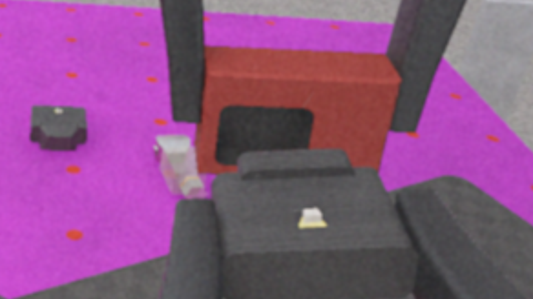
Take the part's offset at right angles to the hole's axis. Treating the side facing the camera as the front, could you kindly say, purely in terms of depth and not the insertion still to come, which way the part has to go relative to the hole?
Toward the back
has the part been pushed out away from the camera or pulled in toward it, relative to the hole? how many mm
pulled in toward the camera, 10 mm
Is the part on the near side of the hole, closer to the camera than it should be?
Yes
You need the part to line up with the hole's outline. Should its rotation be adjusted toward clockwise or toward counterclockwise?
It should be adjusted toward clockwise.
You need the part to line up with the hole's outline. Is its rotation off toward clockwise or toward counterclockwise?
It's off toward counterclockwise.
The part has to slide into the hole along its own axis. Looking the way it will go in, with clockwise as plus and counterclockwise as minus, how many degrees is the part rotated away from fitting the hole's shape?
-6°
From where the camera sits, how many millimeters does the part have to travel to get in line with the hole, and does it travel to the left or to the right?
3 mm, to the left
